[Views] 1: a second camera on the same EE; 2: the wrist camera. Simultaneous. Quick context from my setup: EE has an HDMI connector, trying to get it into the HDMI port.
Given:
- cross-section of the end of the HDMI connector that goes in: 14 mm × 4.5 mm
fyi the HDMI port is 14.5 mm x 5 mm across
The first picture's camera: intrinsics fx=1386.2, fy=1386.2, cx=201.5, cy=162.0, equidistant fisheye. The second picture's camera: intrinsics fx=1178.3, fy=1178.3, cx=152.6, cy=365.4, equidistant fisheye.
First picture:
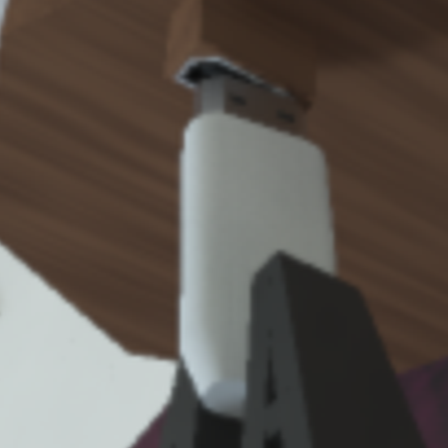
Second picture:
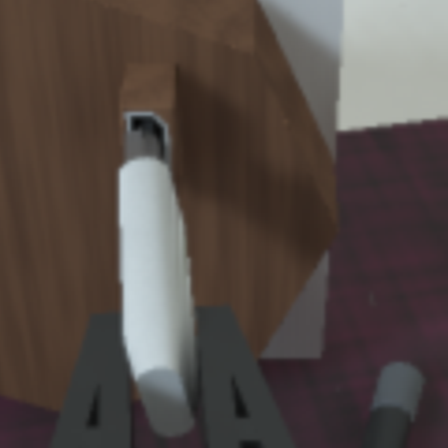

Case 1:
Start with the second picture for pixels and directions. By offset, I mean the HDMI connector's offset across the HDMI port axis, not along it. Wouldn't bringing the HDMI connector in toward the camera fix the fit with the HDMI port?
Yes

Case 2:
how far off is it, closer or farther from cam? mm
farther, 1.8 mm

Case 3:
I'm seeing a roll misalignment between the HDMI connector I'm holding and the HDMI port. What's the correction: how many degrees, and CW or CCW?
10° CW

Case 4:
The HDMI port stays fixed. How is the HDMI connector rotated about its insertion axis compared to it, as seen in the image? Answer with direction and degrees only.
counterclockwise 10 degrees

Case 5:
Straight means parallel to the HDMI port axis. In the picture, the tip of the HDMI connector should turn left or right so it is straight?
right
